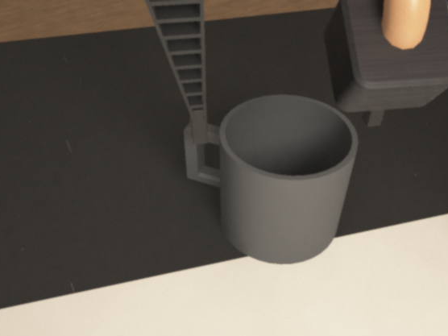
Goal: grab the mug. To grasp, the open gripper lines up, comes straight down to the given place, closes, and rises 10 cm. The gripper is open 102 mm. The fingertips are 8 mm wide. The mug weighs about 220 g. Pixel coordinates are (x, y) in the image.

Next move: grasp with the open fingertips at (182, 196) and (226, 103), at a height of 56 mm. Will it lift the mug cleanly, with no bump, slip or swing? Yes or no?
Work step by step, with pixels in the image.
Way in: clear.
The fingers overlap it by 10 mm from their tips.
Width at the pads: 12 mm
Once gripped, the pads press on it head-on.
Weight: about 220 g
Center of mass: (274, 184), 48 mm horizontally from the middle of where it's gripped
The pads can hold that.
Answer: Yes
